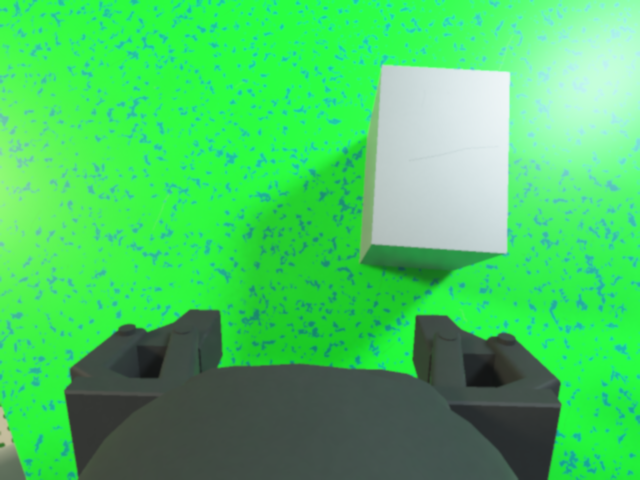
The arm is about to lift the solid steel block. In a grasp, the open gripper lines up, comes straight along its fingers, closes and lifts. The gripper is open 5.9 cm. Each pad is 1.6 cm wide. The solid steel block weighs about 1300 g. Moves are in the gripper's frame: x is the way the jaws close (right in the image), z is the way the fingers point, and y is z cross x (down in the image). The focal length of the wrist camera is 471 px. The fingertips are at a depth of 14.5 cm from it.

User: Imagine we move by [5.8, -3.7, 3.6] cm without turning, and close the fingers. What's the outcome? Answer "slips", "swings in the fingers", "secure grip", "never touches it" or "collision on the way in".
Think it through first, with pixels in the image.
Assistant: Open fingertips: [402, 195] and [570, 198]
Their height above the table: 5.0 cm
Way in: a finger hits the solid steel block at [380, 231].
Answer: collision on the way in

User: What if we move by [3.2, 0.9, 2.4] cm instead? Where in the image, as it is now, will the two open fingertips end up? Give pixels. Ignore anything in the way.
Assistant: [324, 325] and [489, 329]

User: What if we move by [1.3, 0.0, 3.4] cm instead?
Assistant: [277, 291] and [434, 295]
